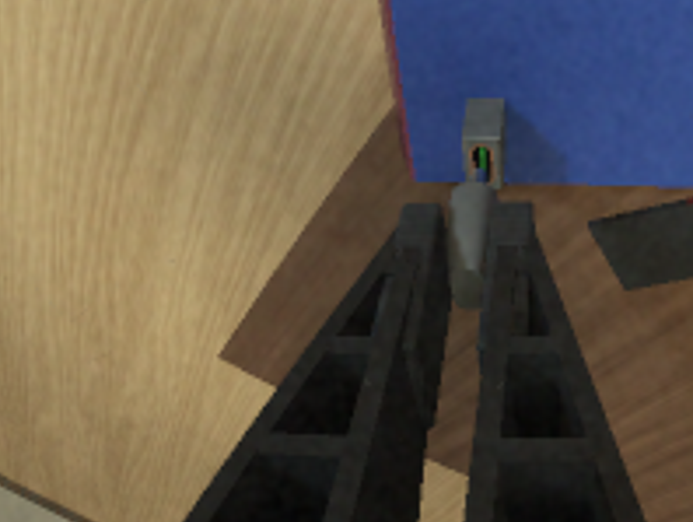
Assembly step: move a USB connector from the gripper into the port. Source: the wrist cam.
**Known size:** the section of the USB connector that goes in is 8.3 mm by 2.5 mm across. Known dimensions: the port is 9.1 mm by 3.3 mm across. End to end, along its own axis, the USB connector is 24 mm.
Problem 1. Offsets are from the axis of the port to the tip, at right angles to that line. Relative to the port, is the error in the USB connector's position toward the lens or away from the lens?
Toward the lens

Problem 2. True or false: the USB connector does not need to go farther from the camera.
False

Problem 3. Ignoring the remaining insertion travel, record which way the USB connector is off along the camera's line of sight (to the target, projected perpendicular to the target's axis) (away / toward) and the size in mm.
Toward, 1 mm
